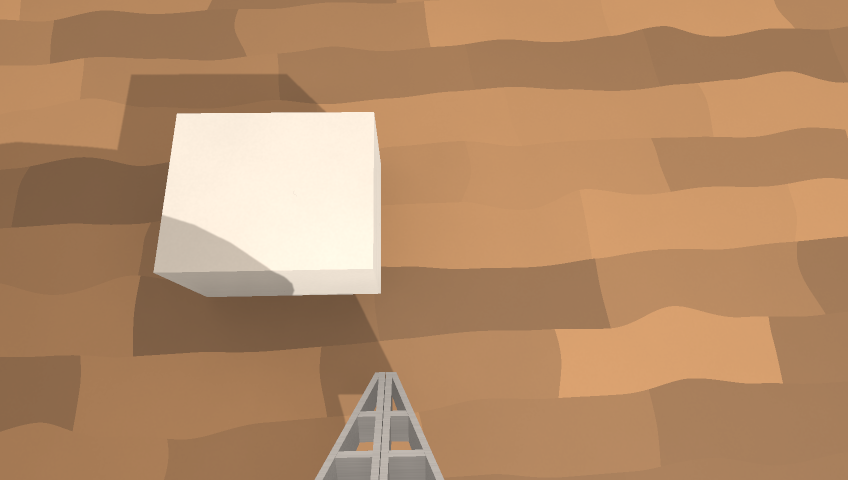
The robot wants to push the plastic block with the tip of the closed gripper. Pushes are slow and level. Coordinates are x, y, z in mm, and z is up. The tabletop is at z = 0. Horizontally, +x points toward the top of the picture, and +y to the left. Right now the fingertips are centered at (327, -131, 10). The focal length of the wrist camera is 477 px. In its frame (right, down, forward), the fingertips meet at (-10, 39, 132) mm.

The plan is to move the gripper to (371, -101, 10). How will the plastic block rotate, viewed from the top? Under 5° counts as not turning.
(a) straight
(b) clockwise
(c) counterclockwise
a

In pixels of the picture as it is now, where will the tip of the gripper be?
(289, 229)

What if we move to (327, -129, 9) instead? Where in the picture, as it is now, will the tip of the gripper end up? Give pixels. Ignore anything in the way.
(379, 382)

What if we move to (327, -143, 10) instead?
(427, 382)
